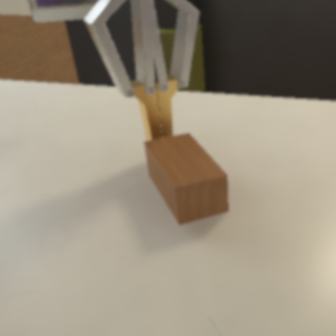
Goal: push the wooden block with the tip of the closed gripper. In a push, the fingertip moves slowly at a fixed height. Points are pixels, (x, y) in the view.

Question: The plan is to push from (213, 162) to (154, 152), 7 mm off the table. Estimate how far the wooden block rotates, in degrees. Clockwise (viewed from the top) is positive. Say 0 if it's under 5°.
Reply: -23
